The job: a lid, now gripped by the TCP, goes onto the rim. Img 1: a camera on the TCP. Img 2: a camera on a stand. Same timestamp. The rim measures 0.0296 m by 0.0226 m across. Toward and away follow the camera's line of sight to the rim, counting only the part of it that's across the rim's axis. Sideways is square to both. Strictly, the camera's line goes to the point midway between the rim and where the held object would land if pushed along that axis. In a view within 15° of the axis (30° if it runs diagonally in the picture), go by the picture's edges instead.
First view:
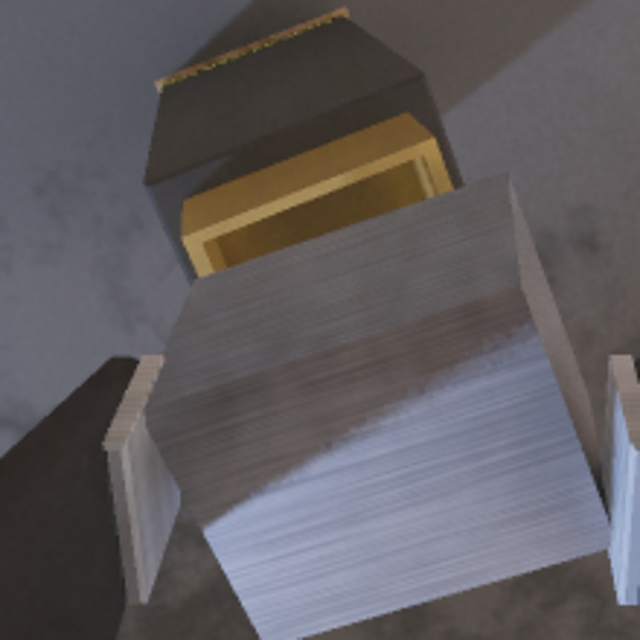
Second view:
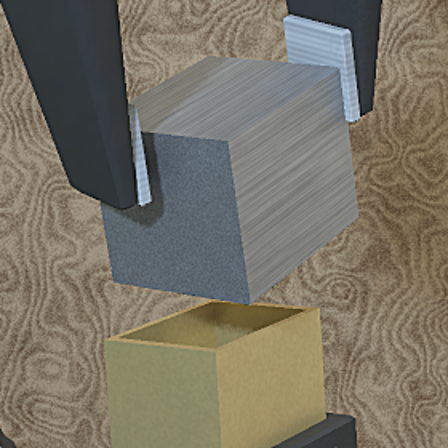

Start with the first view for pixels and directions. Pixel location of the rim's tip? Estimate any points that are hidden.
(345, 279)

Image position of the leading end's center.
(395, 337)

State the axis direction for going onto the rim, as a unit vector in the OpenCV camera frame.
[-0.17, -0.31, 0.93]

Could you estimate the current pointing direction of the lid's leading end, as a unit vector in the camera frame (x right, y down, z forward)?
[0.01, -0.45, 0.89]

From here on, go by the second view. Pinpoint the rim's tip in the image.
(214, 323)

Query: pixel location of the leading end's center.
(239, 250)

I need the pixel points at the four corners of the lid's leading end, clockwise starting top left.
(113, 283), (229, 201), (359, 218), (251, 306)

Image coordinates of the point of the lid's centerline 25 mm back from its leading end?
(219, 109)

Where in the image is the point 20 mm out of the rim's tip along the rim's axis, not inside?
(206, 205)

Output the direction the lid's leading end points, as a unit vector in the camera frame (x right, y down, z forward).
[0.10, 0.94, 0.32]

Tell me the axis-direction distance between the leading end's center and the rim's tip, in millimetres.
12.1 mm

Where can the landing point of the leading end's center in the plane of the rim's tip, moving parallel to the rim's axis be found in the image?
(244, 321)

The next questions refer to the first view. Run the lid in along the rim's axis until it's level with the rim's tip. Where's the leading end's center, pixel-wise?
(380, 304)

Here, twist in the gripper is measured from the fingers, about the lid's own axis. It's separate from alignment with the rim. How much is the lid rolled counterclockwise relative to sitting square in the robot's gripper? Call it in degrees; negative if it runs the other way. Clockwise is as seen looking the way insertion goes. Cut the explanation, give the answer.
20

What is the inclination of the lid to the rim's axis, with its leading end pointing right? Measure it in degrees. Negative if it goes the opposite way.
13

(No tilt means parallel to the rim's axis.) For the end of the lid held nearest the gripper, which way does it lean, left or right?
left

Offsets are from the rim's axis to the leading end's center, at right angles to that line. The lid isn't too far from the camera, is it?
Yes, it is.

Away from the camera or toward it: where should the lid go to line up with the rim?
Toward it

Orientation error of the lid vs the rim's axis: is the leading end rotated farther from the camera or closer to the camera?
Closer

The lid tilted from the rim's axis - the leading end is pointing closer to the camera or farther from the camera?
Closer

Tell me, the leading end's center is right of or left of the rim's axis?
Right

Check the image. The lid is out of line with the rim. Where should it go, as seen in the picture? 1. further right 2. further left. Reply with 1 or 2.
2
